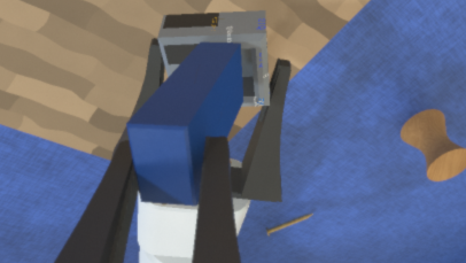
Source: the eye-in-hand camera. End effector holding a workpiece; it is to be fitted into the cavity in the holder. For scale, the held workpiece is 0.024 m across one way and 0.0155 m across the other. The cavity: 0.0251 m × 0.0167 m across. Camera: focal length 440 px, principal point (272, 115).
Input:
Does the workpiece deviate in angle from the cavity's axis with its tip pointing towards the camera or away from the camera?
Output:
away
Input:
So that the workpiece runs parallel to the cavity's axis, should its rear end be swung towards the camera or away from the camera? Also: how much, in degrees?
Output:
away, 17°
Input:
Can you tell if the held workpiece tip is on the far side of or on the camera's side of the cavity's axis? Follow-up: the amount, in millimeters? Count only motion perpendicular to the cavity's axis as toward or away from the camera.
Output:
camera's side, 7 mm
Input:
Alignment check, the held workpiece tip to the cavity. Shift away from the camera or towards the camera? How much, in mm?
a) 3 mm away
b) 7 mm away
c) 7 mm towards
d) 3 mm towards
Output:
b
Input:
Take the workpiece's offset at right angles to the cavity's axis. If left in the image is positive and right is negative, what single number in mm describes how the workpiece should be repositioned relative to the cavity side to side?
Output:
-4 mm
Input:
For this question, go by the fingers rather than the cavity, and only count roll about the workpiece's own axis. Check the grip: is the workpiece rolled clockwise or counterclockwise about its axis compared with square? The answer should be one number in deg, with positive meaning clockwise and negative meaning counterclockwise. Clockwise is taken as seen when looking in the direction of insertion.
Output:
1
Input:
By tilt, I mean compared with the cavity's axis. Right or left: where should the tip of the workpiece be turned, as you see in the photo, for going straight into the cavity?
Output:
left
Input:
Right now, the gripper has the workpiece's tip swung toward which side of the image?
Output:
Right
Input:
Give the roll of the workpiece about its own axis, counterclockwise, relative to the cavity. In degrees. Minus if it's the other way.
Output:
0
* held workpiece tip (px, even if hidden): (223, 71)
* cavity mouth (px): (232, 77)
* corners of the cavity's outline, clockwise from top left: (207, 53), (250, 52), (254, 99), (216, 100)
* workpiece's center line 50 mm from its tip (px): (183, 134)
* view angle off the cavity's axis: 40°
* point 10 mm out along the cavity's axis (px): (231, 94)
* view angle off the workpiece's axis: 25°
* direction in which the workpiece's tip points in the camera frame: [0.13, -0.45, 0.88]
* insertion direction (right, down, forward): [-0.02, -0.71, 0.70]
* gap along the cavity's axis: 5 mm
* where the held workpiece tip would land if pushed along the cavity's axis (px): (223, 64)
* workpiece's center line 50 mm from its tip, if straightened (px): (214, 174)
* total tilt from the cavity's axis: 20°
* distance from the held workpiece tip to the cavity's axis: 8 mm
